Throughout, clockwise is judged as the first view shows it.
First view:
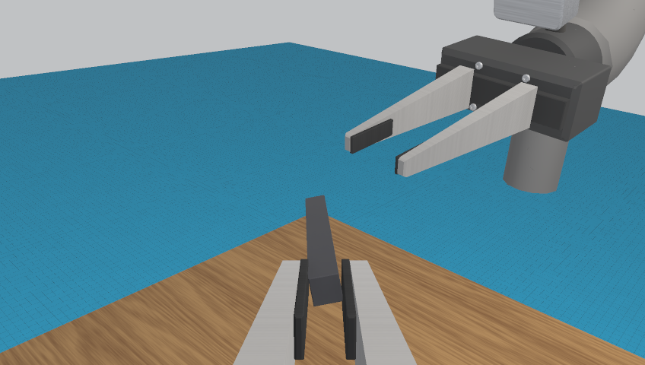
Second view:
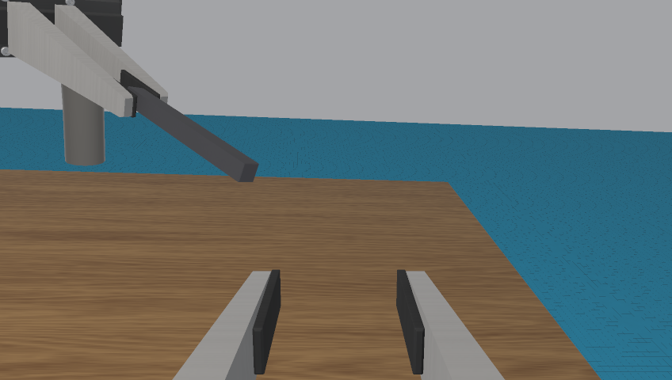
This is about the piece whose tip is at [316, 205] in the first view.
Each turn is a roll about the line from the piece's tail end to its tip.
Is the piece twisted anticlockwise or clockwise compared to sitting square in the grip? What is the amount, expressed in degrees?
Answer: Anticlockwise, 10 degrees
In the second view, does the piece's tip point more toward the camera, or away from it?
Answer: Toward
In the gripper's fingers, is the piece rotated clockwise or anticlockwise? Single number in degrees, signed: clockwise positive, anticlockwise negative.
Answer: -10
